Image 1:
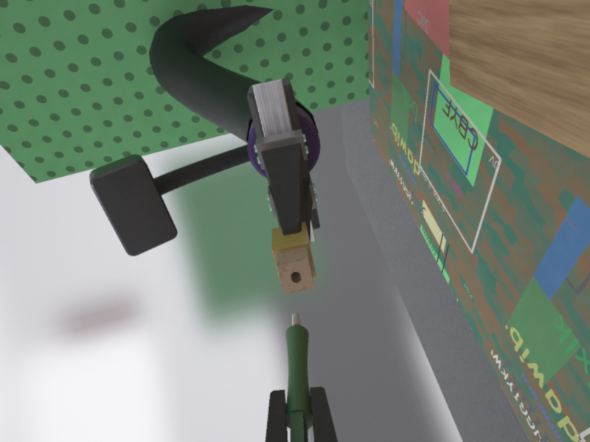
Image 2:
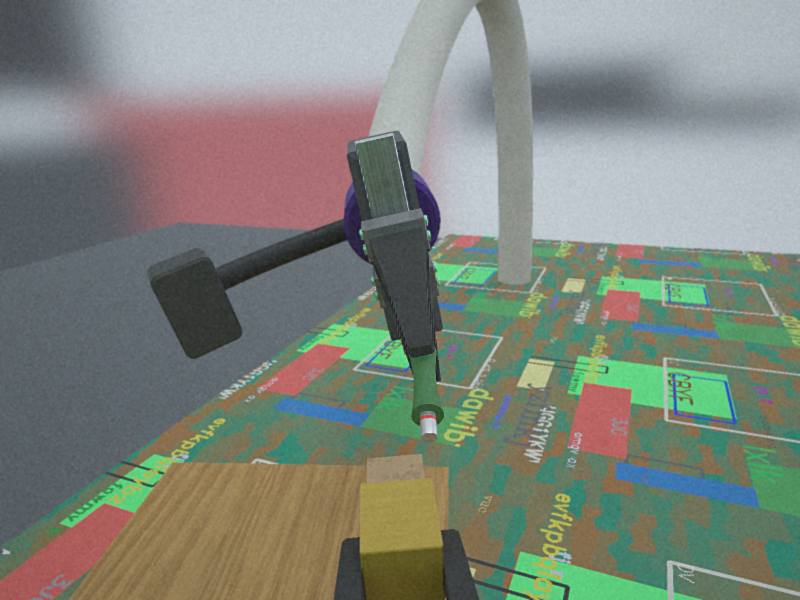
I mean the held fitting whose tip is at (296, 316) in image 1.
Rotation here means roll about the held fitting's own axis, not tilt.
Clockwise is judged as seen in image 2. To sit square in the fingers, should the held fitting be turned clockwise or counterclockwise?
Counterclockwise
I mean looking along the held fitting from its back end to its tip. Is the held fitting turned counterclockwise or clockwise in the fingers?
Counterclockwise
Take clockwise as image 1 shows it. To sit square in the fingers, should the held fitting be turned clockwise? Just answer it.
Yes
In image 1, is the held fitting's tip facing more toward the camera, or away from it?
Away
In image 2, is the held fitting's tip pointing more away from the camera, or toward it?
Toward
